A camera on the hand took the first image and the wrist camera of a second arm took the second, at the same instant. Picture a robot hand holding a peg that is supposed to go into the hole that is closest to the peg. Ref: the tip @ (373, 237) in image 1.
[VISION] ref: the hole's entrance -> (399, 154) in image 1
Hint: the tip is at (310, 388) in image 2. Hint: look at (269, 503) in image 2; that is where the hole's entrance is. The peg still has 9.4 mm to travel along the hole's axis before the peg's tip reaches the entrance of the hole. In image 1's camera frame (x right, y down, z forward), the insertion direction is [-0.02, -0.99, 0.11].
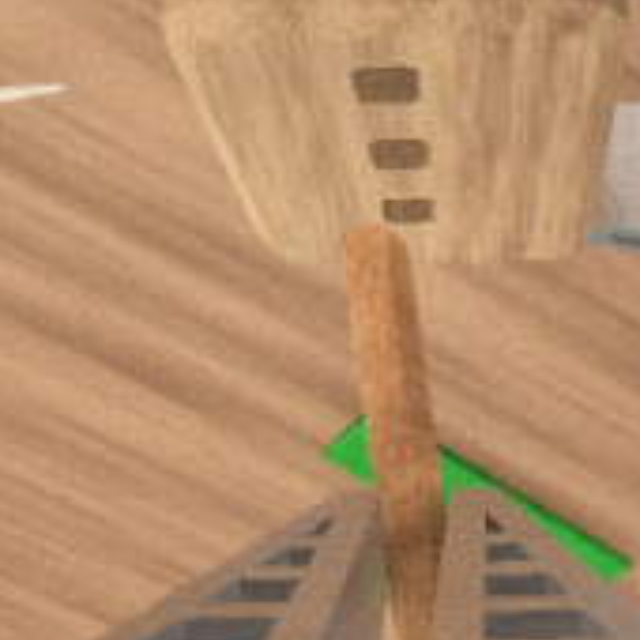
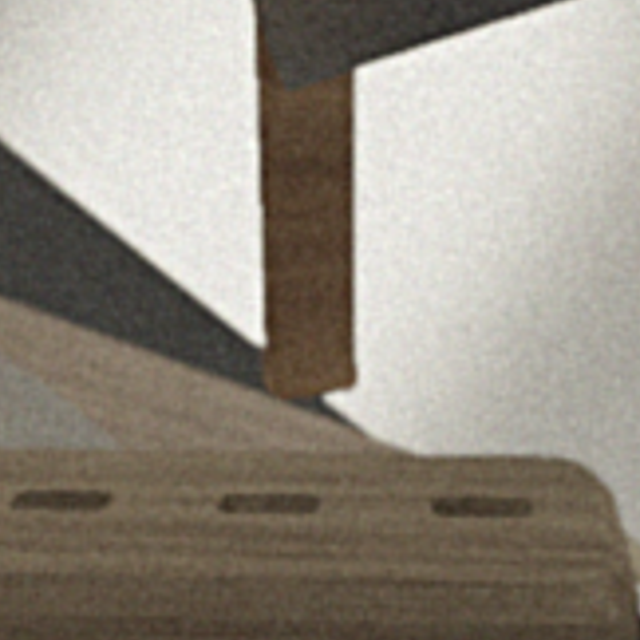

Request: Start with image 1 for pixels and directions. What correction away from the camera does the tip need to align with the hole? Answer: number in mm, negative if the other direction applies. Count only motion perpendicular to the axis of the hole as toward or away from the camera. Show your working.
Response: Image 1: tip at (373, 237), hole at (399, 154)
Image 2: tip at (310, 388), hole at (269, 503)
Let g be the gap along the axis, d the offset away from image 1's camera, and s the offset to the right in image 1
s ≈ -2.6 mm
In image 1 it looks 7.7 mm out along the axis: 0.94 g + 0.34 d = 7.7
In image 2 it looks 3.6 mm across the axis (right is positive): -0.99 d - 0.17 s = 3.6
Solving: g = 9.3 mm, d = -3.2 mm
Answer: +3.2

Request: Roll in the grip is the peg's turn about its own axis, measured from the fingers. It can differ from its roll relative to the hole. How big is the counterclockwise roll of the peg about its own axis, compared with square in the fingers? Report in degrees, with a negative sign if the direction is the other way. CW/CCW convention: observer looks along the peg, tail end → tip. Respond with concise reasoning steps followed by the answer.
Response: Across its tip, its midline runs from (355, 241) to (392, 232)
Square in the fingers, that would run from (354, 239) to (393, 234)
So it's rolled about 16° counterclockwise
Answer: +16

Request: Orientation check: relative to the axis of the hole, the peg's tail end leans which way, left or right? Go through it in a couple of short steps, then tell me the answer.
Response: Tip at (373, 237)
30 mm back along its center line: (417, 541)
If it were straight, that would be at (378, 544)
The difference has a component of 38.7 px right
At about 10.58 px/mm, that's 38.7 / 10.58 = 3.7 mm
Its tail end leans asin(3.7 / 30) = 7° that way, so its tip points left
Answer: Right

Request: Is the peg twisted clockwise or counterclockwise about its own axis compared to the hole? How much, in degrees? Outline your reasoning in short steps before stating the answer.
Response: Across its tip, its midline runs from (355, 241) to (392, 232)
Matched to the hole, that would run from (354, 239) to (393, 234)
So it's rolled about 16° counterclockwise
Answer: 16 degrees counterclockwise
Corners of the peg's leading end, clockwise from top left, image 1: (343, 233), (380, 224), (403, 241), (367, 249)
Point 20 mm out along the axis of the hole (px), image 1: (402, 352)
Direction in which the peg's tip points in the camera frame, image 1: [-0.15, -0.98, 0.11]
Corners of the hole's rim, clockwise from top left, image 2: (223, 492), (322, 494), (317, 514), (215, 513)
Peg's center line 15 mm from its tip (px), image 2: (307, 209)
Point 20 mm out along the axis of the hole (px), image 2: (265, 264)
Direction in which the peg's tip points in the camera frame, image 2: [0.02, 0.87, 0.49]
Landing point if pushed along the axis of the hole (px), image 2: (311, 495)
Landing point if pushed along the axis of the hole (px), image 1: (372, 143)

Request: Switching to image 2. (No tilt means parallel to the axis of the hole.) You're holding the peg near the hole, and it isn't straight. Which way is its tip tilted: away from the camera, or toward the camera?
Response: away

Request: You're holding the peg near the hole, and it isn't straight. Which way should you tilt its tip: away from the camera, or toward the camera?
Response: toward
